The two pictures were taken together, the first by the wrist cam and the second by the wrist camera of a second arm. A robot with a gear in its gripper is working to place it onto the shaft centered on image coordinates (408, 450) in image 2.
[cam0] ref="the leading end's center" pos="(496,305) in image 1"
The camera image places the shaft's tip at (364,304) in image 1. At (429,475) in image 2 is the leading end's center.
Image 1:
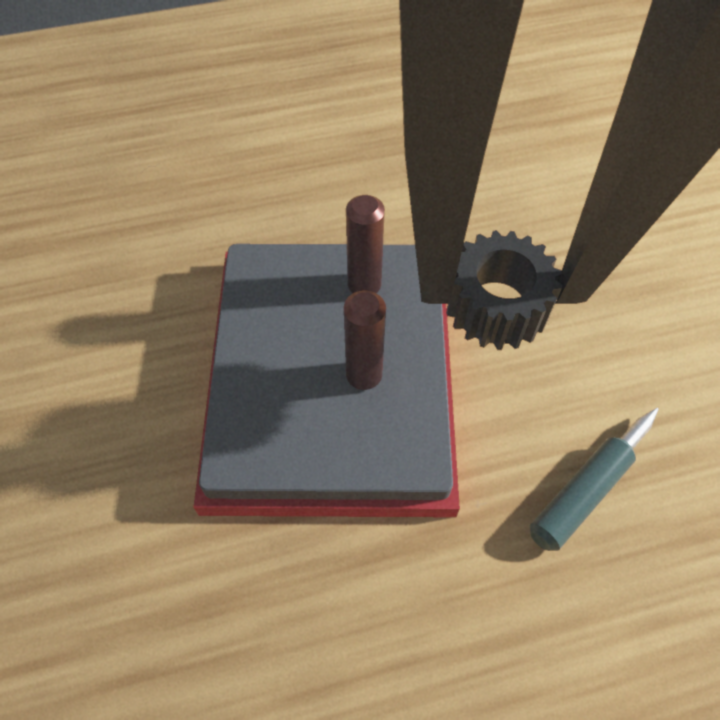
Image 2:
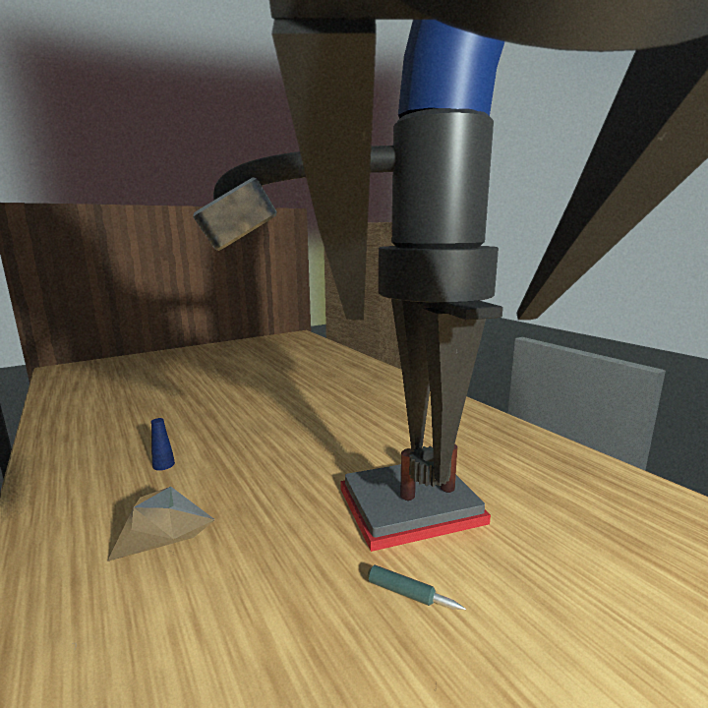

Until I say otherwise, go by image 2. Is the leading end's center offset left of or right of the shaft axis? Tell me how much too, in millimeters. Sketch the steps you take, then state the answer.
Leading end at (429,475), shaft at (408,450)
Gap along the axis ≈ 0.2 mm
Pushed straight on, it lands at (429,475)
Its miss has a component of 21.5 px right
Scale that way ≈ 1.36 px/mm
Offset = 21.5 / 1.36 = 15.8 mm
=> 15.8 mm right

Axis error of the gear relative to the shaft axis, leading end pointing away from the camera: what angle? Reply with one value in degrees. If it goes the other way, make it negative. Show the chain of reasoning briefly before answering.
Leading end at (429,475)
10 mm back along its center line: (430,462)
If it were straight, that would be at (430,462)
The difference has a component of 0.0 px farther from the camera
At about 0.73 px/mm, that's 0.0 / 0.73 = 0.0 mm
Its back end leans asin(0.0 / 10) = 0° that way
=> 0

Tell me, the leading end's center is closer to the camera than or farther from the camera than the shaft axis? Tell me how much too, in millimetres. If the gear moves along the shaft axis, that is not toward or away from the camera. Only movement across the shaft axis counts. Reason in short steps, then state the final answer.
Image 2: leading end at (429,475), shaft at (408,450)
Image 1: leading end at (496,305), shaft at (364,304)
Let g be the gap along the axis, d the offset away from image 2's camera, and s the offset to the right in image 2
s ≈ 15.8 mm
In image 2 it looks -15.7 mm out along the axis: 0.88 g + 0.48 d - 0.01 s = -15.7
In image 1 it looks 36.4 mm across the axis (right is positive): -0.9 d + 0.44 s = 36.4
Solving: g = 0.2 mm, d = -32.7 mm
=> 32.7 mm closer
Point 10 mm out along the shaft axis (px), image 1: (365,282)
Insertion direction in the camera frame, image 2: [0.01, 0.96, 0.28]
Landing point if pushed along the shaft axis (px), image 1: (496,306)

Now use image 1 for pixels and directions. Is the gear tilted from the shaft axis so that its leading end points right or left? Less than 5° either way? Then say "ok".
ok
